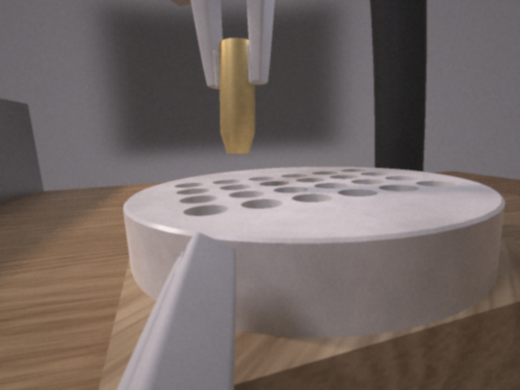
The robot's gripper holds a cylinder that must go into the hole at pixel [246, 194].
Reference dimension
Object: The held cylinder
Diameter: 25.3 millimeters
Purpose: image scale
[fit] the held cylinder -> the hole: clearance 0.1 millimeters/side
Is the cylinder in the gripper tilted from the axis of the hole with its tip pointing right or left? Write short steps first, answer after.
Tip at (237, 153)
50 mm back along its center line: (237, 84)
If it were straight, that would be at (233, 83)
The difference has a component of 3.2 px right
At about 1.39 px/mm, that's 3.2 / 1.39 = 2.3 mm
Its upper end leans asin(2.3 / 50) = 3° that way, so its tip points left
Answer: left
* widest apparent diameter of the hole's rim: 36 px
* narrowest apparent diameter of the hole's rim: 7 px
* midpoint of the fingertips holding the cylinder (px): (237, 85)
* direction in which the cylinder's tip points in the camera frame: [0.00, 0.99, 0.11]
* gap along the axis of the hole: 27.3 mm
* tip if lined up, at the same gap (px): (244, 155)
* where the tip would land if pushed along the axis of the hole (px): (240, 189)
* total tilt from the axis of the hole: 5°
